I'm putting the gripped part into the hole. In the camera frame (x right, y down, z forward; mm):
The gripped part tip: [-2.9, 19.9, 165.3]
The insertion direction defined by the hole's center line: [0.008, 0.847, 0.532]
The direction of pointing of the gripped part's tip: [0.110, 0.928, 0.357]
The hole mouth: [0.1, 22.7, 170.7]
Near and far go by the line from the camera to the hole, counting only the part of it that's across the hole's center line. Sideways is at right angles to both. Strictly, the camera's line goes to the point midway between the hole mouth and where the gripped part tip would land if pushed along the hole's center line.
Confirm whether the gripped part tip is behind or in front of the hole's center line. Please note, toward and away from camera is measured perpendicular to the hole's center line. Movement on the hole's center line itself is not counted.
in front
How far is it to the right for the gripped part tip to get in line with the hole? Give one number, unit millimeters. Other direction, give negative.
3.0
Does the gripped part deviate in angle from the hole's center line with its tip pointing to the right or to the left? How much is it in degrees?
right, 6°
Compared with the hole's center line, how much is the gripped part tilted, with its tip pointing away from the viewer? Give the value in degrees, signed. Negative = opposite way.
-11
